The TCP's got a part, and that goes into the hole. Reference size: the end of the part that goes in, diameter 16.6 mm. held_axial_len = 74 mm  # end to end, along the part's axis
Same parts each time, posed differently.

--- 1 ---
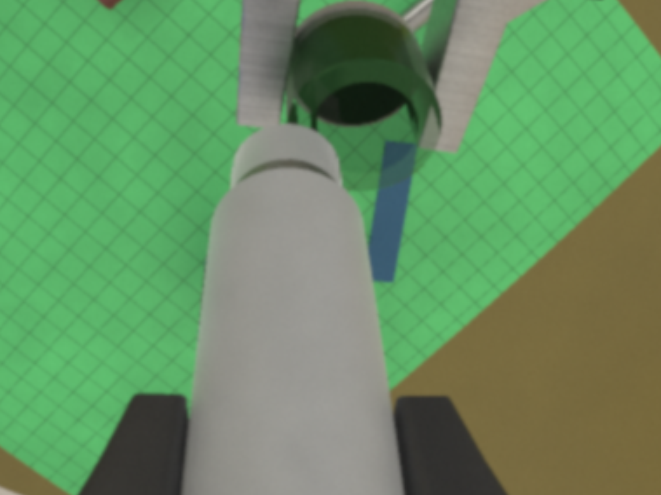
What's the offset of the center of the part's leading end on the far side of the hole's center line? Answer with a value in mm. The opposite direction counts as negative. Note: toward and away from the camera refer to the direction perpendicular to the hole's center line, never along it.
3.0

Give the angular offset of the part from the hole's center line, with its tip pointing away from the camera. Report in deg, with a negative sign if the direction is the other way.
5

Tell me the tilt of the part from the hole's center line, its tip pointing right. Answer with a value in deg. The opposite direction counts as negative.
0

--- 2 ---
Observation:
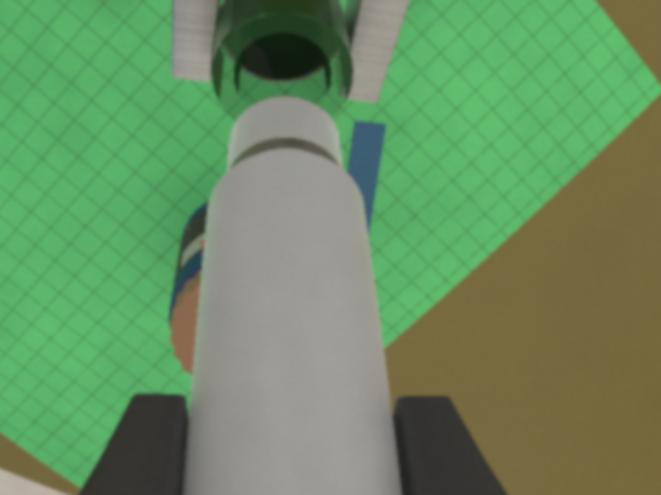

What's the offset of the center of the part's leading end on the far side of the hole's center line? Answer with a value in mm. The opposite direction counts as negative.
0.0

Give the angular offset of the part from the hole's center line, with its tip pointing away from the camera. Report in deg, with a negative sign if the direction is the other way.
0

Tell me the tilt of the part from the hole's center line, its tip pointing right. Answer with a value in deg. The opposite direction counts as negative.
0
